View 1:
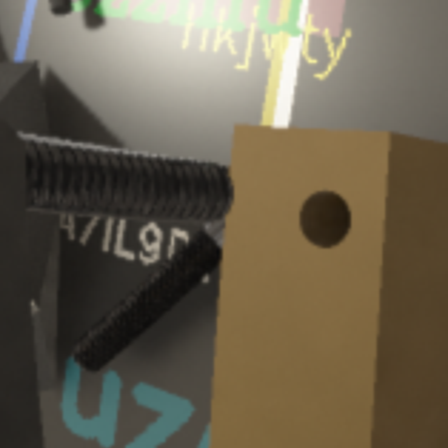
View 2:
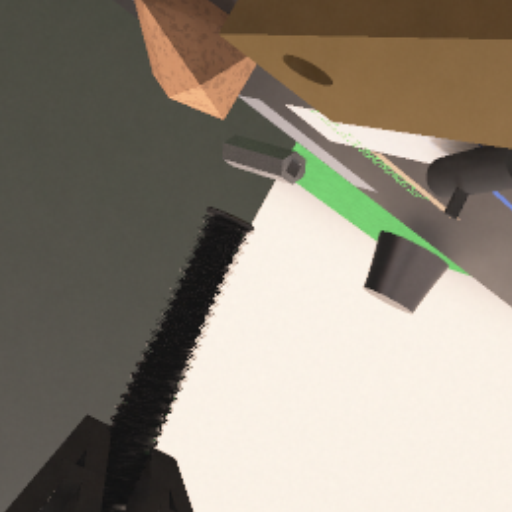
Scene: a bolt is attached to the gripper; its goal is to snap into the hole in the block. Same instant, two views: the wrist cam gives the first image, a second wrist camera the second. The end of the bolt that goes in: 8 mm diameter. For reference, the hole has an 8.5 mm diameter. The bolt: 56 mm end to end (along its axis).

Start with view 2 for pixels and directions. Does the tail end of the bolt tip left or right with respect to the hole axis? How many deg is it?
right, 4.6°
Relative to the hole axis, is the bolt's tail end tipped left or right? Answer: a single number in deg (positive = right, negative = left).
4.6
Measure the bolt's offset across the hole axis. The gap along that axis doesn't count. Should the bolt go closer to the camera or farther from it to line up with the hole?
Closer
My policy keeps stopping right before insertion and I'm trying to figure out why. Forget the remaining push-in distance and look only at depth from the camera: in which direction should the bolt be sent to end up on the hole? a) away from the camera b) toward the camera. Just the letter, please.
b
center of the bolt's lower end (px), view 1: (211, 193)
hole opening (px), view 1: (324, 219)
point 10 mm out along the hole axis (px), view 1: (286, 217)
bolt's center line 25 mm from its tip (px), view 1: (51, 175)
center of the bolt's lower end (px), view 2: (231, 216)
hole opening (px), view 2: (307, 70)
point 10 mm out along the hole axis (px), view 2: (275, 128)
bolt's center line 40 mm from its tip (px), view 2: (113, 476)
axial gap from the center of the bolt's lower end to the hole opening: 2.42 cm
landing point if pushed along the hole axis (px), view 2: (308, 77)
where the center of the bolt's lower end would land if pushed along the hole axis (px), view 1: (313, 202)
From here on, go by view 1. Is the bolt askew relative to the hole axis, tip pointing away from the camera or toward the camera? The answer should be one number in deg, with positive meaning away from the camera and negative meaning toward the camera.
-4.5
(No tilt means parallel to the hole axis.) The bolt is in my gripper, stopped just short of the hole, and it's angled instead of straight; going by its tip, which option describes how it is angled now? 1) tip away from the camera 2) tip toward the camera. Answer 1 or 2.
2
